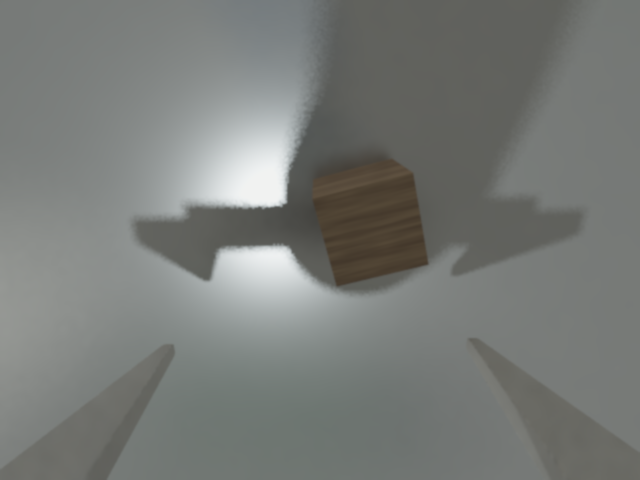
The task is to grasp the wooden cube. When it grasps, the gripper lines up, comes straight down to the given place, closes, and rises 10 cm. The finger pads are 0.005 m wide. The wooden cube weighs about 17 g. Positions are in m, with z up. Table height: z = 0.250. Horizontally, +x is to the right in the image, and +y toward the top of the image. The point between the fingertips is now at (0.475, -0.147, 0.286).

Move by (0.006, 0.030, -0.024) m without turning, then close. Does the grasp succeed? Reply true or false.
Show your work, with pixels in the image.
Open fingertips: (205, 239) and (469, 234)
Their height above the table: 0.012 m
Way in: clear.
The fingers overlap it by 0.019 m from their tips.
Width at the pads: 0.030 m
Once gripped, the pads press on it head-on.
Weight: about 17 g
Center of mass: (366, 218), 0.009 m horizontally from the middle of where it's gripped
The pads can hold that.
Answer: true
